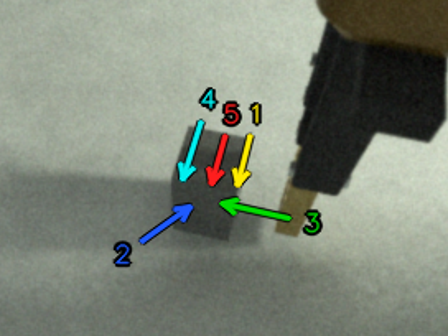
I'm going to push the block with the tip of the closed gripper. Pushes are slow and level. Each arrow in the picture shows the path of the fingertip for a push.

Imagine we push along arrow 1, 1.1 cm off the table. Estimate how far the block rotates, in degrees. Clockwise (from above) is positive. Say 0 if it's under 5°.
23

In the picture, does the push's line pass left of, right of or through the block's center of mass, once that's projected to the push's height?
Right of it

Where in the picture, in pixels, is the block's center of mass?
(209, 186)

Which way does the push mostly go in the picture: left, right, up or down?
down
